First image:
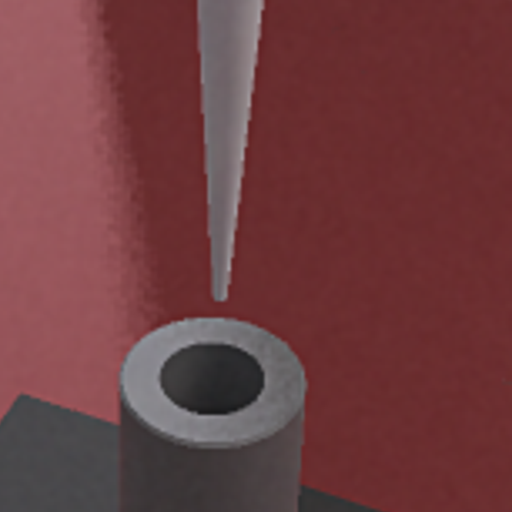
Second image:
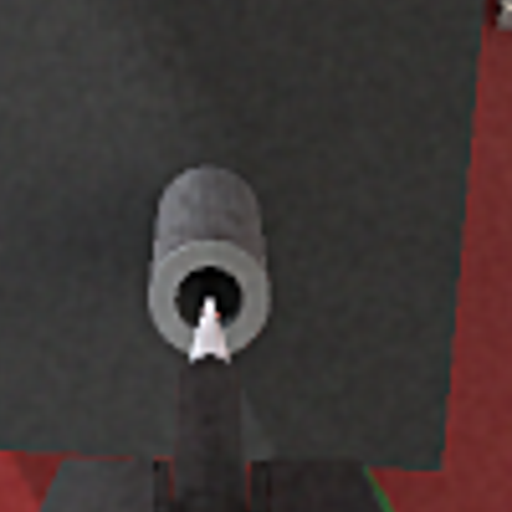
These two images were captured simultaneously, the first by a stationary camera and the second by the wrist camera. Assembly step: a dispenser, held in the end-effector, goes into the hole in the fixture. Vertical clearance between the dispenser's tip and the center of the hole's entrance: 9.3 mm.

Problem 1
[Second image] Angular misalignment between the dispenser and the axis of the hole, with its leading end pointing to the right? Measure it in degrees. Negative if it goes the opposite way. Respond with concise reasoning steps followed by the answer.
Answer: Leading end at [209, 304]
50 mm back along its center line: [209, 404]
If it were straight, that would be at [209, 404]
The difference has a component of 0.0 px to the right
At about 8.21 px/mm, that's 0.0 / 8.21 = 0.0 mm
Its rear end leans asin(0.0 / 50) = 0° that way
So: 0
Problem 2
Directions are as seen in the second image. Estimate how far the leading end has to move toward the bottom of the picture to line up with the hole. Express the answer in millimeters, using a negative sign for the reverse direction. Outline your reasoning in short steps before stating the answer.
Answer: Leading end at [209, 304], hole at [209, 300]
Gap along the axis ≈ 9.3 mm
Pushed straight in, it lands at [209, 289]
Its miss has a component of 10.9 px toward the top of the picture
Scale that way ≈ 6.45 px/mm
Offset = 10.9 / 6.45 = 1.7 mm
So: 1.7
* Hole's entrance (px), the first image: [212, 378]
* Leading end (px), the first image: [220, 297]
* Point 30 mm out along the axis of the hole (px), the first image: [219, 138]
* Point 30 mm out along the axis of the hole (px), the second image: [209, 353]
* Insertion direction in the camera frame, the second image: [0.00, -0.29, 0.96]
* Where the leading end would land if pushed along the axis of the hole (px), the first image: [217, 367]
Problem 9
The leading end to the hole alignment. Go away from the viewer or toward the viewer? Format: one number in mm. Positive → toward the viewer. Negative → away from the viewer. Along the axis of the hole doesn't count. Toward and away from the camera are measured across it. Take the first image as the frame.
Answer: 1.6
